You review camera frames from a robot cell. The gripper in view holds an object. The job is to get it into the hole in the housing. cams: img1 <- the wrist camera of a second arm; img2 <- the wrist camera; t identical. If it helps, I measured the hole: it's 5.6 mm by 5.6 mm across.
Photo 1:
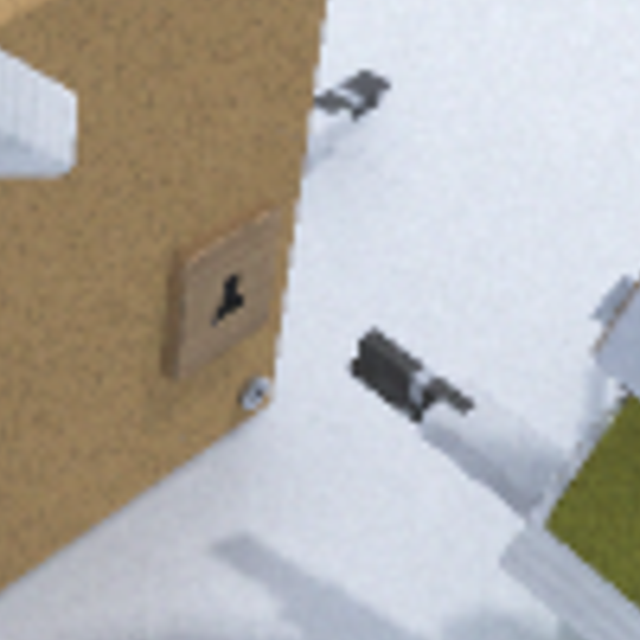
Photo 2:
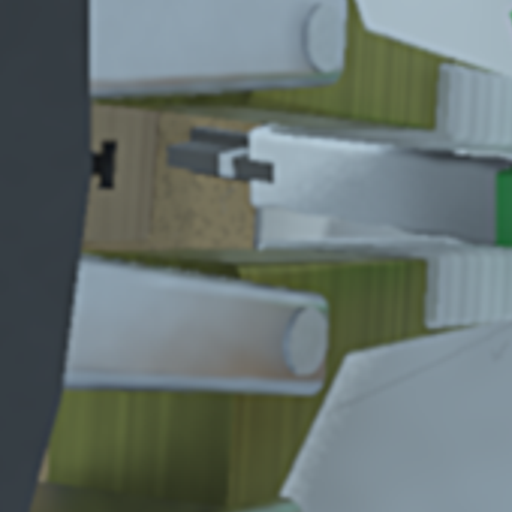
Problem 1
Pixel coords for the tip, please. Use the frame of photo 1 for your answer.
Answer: (364, 345)

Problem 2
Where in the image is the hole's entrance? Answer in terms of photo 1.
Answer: (230, 295)

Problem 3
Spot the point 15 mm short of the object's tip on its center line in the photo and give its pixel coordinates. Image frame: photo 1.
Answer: (468, 424)

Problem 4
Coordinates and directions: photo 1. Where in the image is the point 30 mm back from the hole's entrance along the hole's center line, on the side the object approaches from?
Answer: (447, 415)

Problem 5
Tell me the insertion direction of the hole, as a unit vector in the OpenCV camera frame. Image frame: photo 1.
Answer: [-0.75, -0.47, 0.47]

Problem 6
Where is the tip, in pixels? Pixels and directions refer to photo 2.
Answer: (183, 152)

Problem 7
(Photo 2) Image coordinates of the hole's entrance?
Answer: (94, 163)

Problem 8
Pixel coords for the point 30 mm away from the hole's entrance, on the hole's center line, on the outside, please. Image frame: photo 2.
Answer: (272, 176)

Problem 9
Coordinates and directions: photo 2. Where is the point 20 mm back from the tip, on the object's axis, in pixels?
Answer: (329, 175)

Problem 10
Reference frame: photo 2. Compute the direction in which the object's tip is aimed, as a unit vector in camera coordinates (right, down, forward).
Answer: [-0.86, -0.12, 0.50]

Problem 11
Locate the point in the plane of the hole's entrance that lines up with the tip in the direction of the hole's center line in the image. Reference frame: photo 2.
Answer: (84, 146)

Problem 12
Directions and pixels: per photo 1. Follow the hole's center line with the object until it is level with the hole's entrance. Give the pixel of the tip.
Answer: (241, 278)

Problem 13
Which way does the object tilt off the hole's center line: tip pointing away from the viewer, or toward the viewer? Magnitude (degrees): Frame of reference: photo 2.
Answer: 7° toward

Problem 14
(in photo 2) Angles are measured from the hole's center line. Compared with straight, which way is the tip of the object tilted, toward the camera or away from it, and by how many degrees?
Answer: Toward the camera, 7°

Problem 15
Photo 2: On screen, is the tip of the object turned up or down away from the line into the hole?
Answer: up

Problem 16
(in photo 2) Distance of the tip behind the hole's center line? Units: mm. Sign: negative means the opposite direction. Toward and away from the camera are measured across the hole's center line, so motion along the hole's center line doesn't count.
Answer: -1.4

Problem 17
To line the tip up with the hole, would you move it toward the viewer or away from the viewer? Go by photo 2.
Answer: away

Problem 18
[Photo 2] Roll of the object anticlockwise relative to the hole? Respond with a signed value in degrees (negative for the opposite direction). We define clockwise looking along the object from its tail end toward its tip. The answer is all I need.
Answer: +12

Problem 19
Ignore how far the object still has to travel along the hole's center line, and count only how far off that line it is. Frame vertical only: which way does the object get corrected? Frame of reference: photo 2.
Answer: Toward the bottom

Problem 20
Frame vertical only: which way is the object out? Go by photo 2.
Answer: Toward the top

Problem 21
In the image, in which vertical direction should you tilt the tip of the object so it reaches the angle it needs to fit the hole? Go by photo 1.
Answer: Down

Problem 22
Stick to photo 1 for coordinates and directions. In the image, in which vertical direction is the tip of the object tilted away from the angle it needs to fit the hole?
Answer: Up
